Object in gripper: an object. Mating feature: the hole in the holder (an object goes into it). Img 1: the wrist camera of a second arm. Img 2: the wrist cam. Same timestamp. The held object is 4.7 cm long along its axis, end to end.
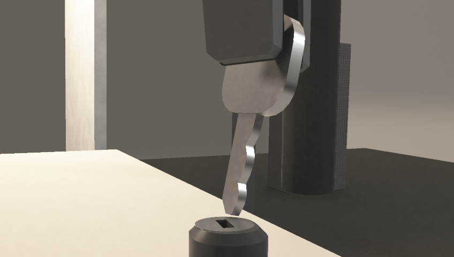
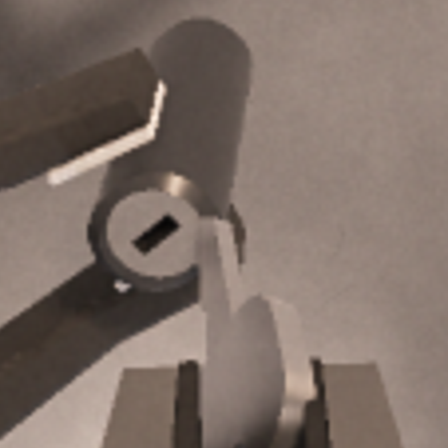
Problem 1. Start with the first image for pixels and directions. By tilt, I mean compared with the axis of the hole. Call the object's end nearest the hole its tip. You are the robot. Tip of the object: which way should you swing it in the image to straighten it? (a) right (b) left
a
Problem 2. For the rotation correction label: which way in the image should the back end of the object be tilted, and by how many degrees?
Left, 10°
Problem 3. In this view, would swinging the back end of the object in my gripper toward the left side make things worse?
No
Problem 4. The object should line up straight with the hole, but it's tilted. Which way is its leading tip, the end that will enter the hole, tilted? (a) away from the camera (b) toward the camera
b
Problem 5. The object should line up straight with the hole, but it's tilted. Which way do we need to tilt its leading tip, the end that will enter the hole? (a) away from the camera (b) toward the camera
a
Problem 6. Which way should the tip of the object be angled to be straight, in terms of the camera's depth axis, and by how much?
Away from the camera, 8°
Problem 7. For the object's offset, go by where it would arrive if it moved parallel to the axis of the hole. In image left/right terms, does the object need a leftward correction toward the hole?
Yes
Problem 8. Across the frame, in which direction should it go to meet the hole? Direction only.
left
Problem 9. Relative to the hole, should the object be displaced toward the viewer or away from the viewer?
Toward the viewer
